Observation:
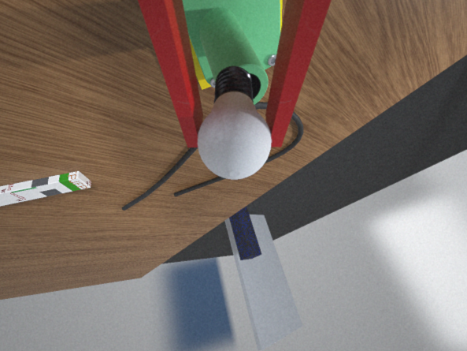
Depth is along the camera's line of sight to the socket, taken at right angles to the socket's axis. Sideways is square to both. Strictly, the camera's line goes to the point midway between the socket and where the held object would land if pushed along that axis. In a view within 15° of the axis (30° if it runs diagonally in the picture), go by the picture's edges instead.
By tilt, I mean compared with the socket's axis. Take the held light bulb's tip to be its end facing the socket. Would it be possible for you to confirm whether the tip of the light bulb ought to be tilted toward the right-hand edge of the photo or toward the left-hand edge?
It ought to be tilted toward the left-hand edge.
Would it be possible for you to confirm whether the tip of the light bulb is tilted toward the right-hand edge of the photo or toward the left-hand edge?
It is tilted toward the right-hand edge.
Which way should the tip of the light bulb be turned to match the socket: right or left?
Left
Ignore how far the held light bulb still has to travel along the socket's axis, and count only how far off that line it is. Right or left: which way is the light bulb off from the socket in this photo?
It's off to the left.
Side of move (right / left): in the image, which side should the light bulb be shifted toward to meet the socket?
Right
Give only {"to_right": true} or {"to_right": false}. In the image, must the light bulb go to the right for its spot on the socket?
{"to_right": true}
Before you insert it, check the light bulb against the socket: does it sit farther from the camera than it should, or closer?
Closer
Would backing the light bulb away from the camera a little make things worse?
No
